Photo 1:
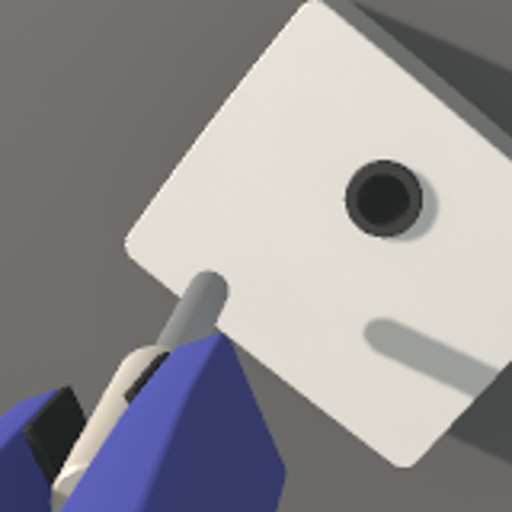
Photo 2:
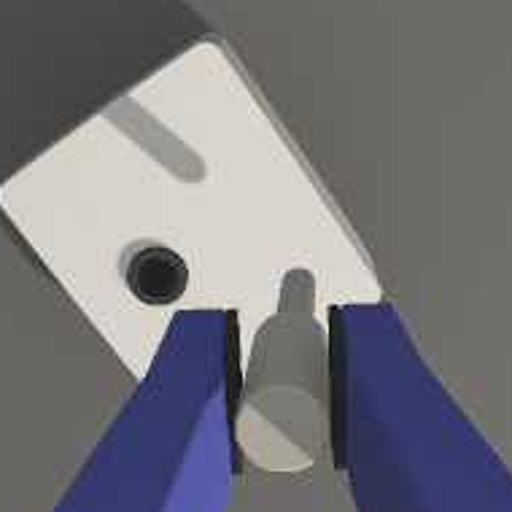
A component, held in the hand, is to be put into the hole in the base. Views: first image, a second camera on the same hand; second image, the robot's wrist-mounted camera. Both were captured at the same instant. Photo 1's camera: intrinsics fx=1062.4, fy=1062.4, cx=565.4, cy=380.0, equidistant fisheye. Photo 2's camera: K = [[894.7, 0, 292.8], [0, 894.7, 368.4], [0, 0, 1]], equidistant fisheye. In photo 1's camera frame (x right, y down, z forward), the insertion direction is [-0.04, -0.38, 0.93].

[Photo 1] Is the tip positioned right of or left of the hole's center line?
left
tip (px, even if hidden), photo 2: [299, 282]
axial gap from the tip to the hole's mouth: 14.3 mm
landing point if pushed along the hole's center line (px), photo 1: [229, 267]
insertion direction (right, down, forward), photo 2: [-0.02, -0.45, 0.89]
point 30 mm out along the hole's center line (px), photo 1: [360, 239]
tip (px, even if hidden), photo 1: [210, 288]
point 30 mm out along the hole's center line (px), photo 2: [141, 327]
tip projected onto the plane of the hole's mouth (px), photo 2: [297, 261]
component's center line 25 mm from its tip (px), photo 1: [183, 341]
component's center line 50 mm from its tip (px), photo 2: [289, 361]
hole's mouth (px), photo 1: [382, 200]
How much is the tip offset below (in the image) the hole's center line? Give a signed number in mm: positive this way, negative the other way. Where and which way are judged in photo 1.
12.6
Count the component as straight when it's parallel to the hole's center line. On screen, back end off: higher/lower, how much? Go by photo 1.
Lower, 3.8°
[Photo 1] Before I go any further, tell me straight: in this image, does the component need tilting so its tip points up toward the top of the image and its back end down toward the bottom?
No
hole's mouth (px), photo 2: [157, 278]
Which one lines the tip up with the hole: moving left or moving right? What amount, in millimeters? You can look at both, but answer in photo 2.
left, 33.6 mm
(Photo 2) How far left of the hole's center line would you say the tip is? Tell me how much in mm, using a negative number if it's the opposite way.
-33.6
